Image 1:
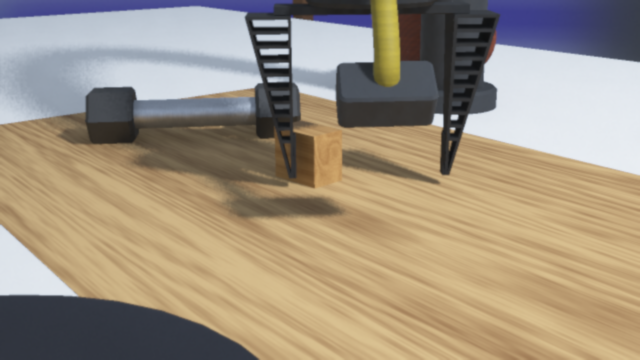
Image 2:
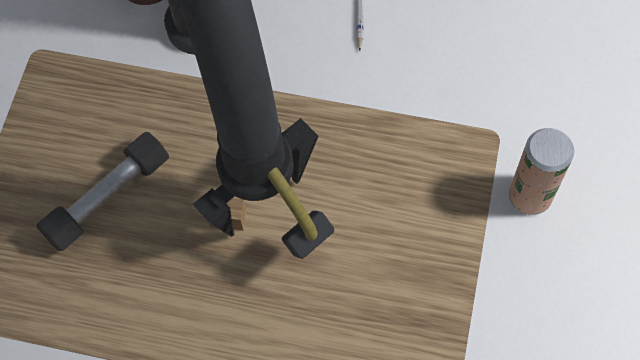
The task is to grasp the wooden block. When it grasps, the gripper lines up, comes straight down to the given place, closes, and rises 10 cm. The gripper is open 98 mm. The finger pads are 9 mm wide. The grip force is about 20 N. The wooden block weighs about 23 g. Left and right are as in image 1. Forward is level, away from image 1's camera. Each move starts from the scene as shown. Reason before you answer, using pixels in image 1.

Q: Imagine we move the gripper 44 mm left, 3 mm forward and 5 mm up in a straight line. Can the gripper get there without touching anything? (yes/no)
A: Path of the gripper's tip: (368, 175) to (304, 166)
Height above the table: 7 mm to 13 mm
Nothing is in the way.
Answer: yes

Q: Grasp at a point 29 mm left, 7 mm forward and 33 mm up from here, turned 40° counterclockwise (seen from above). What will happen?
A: Open fingertips: (268, 138) and (376, 114)
Their height above the table: 40 mm
Way in: clear.
Between the pads: nothing. They close 4 mm short of it.
Answer: The fingers miss it, and close on air.

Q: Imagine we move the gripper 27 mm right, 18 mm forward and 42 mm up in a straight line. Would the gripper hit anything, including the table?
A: Path of the gripper's tip: (368, 175) to (407, 108)
Height above the table: 7 mm to 49 mm
After 4 mm, a finger hits the wooden block at (296, 132).
Answer: Yes.
